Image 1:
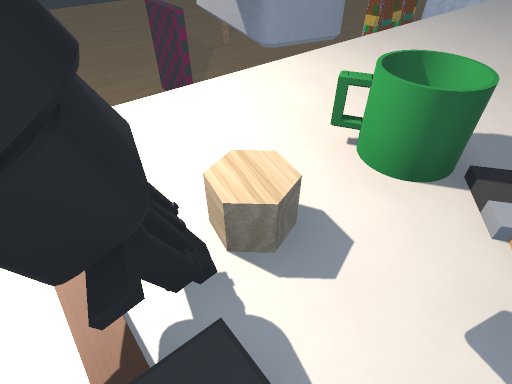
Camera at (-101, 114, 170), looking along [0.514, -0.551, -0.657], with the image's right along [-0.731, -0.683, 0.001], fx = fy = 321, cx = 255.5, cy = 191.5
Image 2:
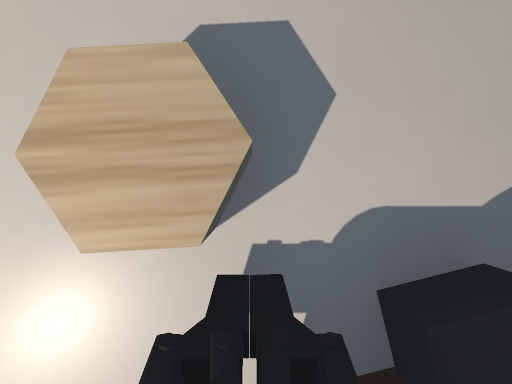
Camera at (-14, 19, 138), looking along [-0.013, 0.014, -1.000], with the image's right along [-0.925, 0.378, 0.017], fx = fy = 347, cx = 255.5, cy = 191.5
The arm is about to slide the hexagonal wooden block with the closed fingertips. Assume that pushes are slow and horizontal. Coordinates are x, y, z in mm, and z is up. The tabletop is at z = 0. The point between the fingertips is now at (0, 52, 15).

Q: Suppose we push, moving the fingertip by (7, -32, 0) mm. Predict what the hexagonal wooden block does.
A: It slides along with almost no turn.

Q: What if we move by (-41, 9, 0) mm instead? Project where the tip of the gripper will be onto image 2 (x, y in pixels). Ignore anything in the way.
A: (364, 268)

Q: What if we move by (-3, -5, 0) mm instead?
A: (252, 269)
